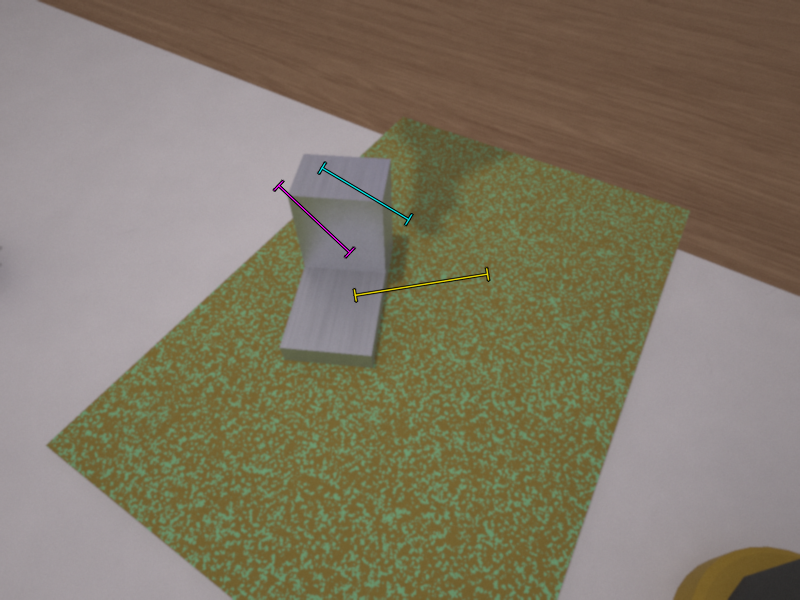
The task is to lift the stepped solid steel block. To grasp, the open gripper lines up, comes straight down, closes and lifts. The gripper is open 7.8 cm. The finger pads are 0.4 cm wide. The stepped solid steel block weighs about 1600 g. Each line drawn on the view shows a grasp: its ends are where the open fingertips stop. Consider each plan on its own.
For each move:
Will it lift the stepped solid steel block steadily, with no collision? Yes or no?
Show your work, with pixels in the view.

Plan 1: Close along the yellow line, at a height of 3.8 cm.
Open fingertips: (355, 295) and (487, 274)
Way in: clear.
Between the pads: nothing. They close 2.4 cm short of it.
Answer: No

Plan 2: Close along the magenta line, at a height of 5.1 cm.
Open fingertips: (278, 185) and (349, 252)
Way in: clear.
The fingers overlap it by 2.2 cm from their tips.
They meet a corner or a slope.
That's too steep for friction to hold.
Answer: No
